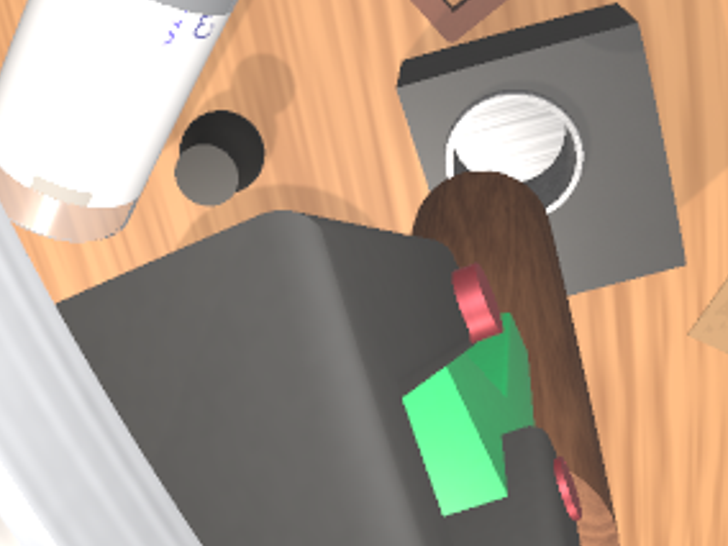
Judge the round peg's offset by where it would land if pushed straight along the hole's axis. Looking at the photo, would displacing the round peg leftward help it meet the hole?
No

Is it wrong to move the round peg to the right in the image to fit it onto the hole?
No

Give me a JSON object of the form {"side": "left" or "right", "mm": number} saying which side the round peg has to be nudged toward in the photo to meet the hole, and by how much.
{"side": "right", "mm": 9.9}

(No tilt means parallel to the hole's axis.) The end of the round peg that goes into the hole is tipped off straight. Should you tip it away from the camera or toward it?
toward

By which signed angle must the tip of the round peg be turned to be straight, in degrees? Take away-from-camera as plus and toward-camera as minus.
-8°

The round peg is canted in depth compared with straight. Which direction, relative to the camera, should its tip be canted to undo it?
Toward the camera
